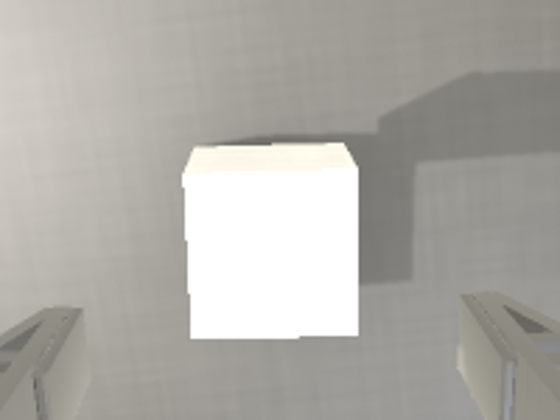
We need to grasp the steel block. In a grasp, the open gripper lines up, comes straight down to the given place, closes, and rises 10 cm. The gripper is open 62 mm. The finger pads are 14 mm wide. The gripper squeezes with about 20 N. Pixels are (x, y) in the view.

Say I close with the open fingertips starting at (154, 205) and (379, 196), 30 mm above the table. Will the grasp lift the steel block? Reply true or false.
true
